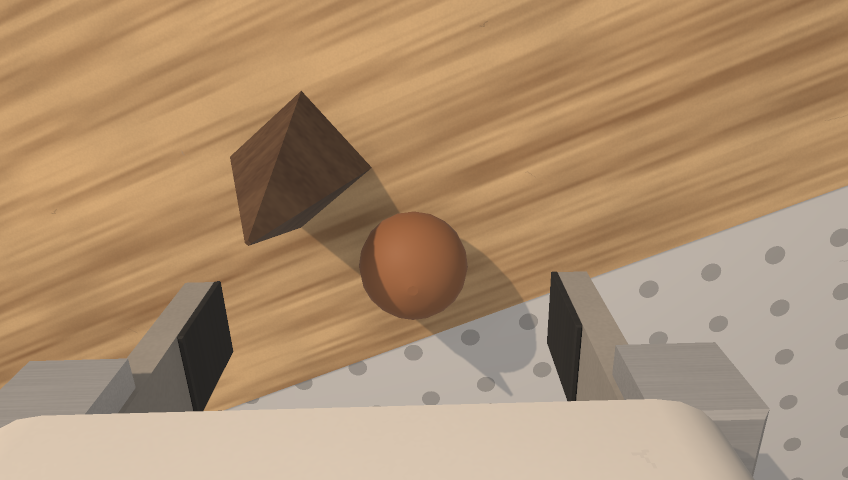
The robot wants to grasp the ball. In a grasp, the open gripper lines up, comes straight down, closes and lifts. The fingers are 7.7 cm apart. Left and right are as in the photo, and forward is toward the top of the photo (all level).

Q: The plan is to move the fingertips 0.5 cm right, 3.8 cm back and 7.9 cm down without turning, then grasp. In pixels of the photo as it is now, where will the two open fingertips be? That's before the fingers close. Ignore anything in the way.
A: (314, 297) and (514, 291)

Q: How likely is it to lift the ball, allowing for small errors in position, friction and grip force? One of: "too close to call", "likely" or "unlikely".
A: too close to call

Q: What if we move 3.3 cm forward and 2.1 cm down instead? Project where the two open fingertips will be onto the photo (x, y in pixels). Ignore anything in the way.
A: (235, 161) and (542, 152)

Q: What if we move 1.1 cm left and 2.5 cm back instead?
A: (197, 401) and (497, 392)
